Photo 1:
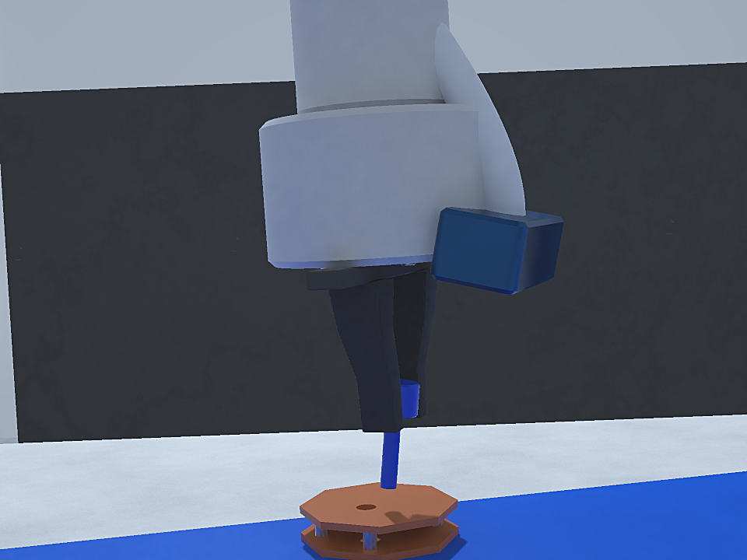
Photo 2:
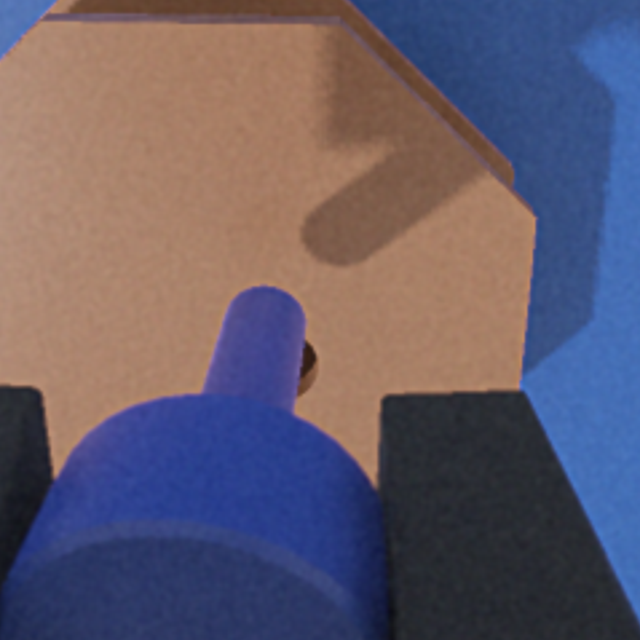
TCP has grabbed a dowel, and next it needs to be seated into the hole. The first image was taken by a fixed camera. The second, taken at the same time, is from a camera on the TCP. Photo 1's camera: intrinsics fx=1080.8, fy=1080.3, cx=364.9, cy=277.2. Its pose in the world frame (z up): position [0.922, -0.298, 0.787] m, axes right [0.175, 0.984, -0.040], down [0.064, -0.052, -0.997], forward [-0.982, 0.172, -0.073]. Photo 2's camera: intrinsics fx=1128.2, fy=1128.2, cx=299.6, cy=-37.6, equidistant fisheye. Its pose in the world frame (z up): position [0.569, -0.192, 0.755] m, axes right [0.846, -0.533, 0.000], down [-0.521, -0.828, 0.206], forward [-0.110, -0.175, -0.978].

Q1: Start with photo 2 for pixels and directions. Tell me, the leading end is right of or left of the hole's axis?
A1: Left
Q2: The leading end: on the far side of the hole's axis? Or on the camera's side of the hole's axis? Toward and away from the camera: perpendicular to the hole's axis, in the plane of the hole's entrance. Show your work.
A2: Photo 2: leading end at (265, 322), hole at (274, 366)
Photo 1: leading end at (388, 487), hole at (366, 507)
Let g be the gap along the axis, d the offset away from photo 2's camera, and s the offset to the right in photo 2
s ≈ -0.9 mm
In photo 2 it looks -3.2 mm out along the axis: 0.54 g + 0.84 d + 0.01 s = -3.2
In photo 1 it looks 6.7 mm out along the axis: 0.96 g + 0.12 d - 0.25 s = 6.7
Solving: g = 7.9 mm, d = -8.8 mm
Answer: Camera's side
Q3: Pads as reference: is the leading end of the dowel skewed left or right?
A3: Right
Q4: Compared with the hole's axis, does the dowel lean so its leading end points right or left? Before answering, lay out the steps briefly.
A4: Leading end at (265, 322)
30 mm back along its center line: (209, 569)
If it were straight, that would be at (249, 610)
The difference has a component of 41.1 px left
At about 20.17 px/mm, that's 41.1 / 20.17 = 2.0 mm
Its tail end leans asin(2.0 / 30) = 4° that way, so its leading end points right
Answer: Right
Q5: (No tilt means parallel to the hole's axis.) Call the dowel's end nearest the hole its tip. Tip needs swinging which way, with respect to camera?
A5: Toward the camera.
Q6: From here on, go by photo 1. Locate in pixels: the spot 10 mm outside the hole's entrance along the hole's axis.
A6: (365, 480)
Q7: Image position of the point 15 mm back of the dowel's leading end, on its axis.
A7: (391, 446)
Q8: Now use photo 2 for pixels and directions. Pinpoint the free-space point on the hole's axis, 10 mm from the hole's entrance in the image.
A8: (271, 436)
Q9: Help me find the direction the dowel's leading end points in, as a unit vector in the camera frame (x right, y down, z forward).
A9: [0.06, -0.12, 0.99]
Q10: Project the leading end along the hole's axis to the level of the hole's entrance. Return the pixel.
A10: (268, 273)
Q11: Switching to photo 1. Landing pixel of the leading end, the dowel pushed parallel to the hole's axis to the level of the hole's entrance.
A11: (389, 508)
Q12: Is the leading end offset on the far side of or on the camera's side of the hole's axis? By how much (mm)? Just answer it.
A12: Camera's side, 2.9 mm
